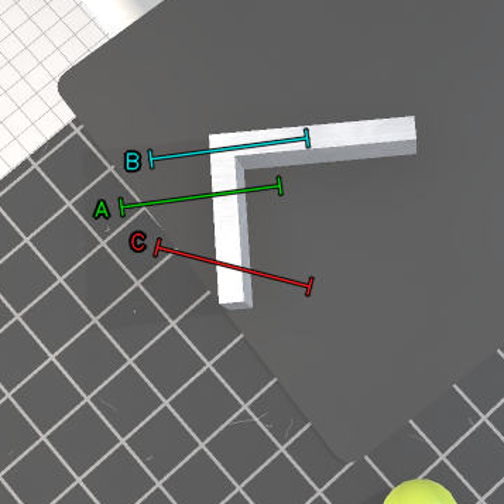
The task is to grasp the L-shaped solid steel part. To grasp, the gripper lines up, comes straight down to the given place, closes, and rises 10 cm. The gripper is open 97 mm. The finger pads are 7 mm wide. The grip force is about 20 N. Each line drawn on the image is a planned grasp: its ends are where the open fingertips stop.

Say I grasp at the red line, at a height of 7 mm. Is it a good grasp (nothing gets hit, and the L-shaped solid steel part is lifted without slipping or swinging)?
No.
